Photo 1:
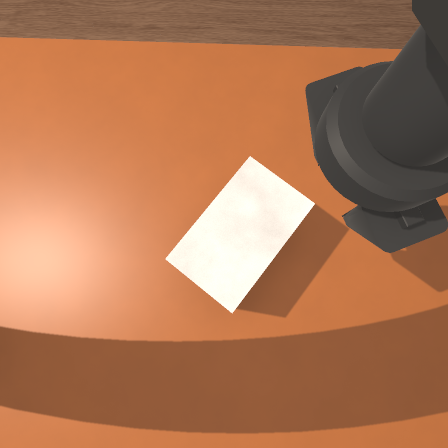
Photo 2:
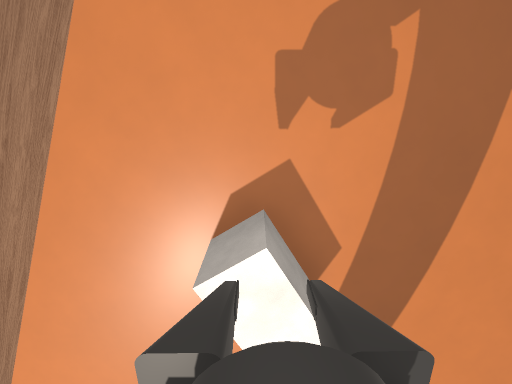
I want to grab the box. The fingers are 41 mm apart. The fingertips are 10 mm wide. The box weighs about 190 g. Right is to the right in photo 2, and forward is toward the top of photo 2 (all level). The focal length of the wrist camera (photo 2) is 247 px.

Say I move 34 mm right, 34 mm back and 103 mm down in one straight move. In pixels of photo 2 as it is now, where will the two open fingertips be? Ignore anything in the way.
[278, 250] and [317, 249]

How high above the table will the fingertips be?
33 mm

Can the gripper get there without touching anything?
No.
